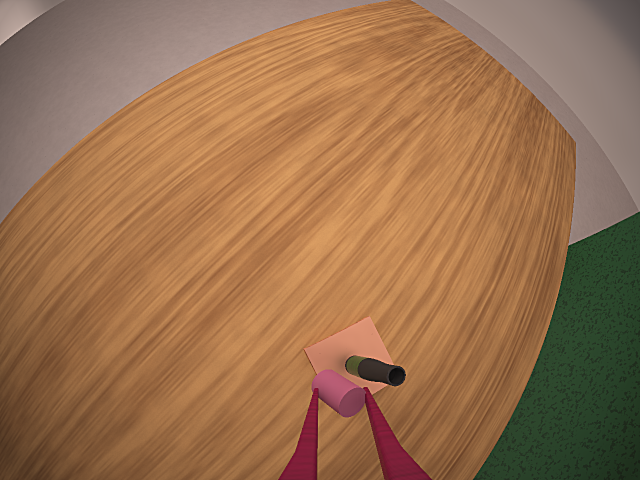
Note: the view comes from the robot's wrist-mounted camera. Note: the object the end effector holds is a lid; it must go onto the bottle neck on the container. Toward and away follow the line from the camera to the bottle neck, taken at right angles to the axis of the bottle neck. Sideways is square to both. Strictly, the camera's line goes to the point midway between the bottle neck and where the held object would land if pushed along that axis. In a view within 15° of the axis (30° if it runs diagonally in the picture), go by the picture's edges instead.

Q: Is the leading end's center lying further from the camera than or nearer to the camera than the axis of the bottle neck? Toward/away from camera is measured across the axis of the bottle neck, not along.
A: Nearer
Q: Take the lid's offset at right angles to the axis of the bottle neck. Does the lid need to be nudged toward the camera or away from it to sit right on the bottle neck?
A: Away from it
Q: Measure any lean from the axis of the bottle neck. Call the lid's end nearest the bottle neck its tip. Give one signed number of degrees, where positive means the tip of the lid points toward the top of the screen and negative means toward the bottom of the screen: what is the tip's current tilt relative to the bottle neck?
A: 6
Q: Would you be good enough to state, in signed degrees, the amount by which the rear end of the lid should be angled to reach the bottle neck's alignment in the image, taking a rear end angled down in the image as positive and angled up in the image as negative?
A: -6°
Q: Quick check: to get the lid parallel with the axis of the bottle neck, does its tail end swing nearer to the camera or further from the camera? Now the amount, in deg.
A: 28° nearer
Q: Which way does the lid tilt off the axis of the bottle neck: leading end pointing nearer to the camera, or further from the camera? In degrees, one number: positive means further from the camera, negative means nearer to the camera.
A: -28
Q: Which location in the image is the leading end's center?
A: [324, 382]
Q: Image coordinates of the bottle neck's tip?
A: [396, 376]
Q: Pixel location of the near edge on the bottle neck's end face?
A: [387, 372]
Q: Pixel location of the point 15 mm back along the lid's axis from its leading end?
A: [341, 395]
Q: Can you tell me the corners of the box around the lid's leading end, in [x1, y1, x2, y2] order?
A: [311, 369, 337, 396]
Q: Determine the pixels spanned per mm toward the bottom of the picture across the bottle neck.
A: 1.7
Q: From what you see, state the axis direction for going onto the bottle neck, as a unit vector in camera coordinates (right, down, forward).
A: [-0.22, 0.35, 0.91]
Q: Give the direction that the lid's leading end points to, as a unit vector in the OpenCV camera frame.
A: [-0.56, 0.00, 0.83]
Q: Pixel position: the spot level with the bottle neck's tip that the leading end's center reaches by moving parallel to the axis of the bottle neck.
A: [322, 381]
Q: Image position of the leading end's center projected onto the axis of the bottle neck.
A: [399, 376]
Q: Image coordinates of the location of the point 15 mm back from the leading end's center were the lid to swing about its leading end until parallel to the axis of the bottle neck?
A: [331, 387]
